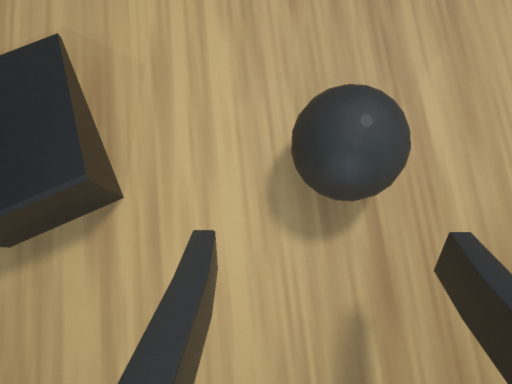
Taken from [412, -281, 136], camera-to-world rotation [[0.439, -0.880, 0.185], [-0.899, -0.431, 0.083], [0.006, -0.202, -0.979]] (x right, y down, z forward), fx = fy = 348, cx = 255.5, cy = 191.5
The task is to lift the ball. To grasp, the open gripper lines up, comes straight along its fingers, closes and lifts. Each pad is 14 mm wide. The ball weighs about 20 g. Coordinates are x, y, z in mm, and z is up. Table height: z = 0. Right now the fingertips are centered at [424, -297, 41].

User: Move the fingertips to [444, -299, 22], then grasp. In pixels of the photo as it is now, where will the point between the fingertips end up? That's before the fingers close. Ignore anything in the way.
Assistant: [345, 201]

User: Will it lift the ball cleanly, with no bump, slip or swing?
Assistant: No

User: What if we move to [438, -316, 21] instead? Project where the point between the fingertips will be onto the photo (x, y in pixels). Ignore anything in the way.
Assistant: [382, 240]

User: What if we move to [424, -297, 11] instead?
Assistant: [310, 254]
